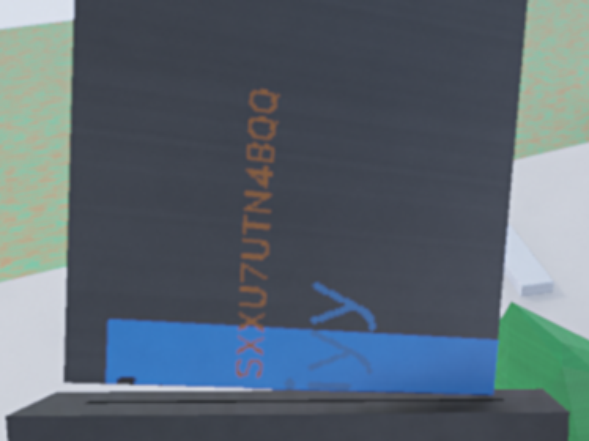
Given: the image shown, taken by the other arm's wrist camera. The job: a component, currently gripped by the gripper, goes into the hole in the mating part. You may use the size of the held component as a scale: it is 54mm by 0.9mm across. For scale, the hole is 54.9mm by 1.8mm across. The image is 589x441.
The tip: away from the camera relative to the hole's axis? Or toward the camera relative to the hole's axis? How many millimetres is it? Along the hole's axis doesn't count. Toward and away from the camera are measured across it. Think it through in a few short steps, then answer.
Tip at (297, 389), hole at (297, 401)
Gap along the axis ≈ 2.4 mm
Pushed straight in, it lands at (297, 408)
Its miss has a component of 7.8 px toward the camera
Scale that way ≈ 1.59 px/mm
Offset = 7.8 / 1.59 = 4.9 mm
Final answer: 4.9 mm toward
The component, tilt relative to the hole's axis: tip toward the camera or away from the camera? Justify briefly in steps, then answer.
Tip at (297, 389)
30 mm back along its center line: (311, 145)
If it were straight, that would be at (291, 142)
The difference has a component of 1.4 px away from the camera
At about 1.0 px/mm, that's 1.4 / 1.0 = 1.4 mm
Its back end leans asin(1.4 / 30) = 3° that way, so its tip points toward the camera
Final answer: toward
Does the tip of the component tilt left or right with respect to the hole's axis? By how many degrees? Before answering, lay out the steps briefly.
Tip at (297, 389)
30 mm back along its center line: (311, 145)
If it were straight, that would be at (291, 142)
The difference has a component of 20.1 px right
At about 8.38 px/mm, that's 20.1 / 8.38 = 2.4 mm
Its back end leans asin(2.4 / 30) = 5° that way, so its tip points left
Final answer: 5 deg left
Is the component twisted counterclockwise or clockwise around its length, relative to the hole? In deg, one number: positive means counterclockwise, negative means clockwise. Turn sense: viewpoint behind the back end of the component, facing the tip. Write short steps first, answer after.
Across its tip, its midline runs from (76, 383) to (482, 394)
Matched to the hole, that would run from (89, 375) to (499, 403)
So it's rolled about 17° counterclockwise
Final answer: 17
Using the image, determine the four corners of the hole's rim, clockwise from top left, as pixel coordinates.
(88, 403), (93, 400), (498, 398), (500, 401)
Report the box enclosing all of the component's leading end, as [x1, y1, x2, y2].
[76, 383, 484, 395]
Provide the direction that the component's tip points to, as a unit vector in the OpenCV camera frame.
[-0.07, 0.99, 0.11]
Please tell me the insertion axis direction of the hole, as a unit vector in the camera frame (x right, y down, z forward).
[0.00, 0.99, 0.17]
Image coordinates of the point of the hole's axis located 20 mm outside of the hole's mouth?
(294, 247)
